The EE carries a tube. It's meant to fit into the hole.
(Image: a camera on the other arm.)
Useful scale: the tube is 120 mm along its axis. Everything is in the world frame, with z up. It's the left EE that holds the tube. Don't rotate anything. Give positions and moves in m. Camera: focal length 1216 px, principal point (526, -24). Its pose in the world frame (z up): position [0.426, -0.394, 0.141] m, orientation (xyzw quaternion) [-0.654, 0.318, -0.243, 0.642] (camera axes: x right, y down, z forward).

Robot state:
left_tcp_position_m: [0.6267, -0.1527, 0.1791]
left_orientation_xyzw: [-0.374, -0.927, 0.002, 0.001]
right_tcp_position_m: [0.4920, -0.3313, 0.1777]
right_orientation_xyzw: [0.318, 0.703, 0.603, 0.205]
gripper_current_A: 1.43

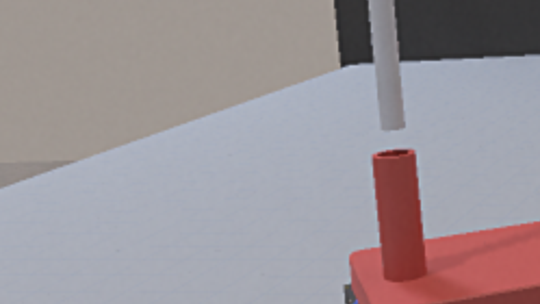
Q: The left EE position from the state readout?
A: [0.6267, -0.1527, 0.1791]
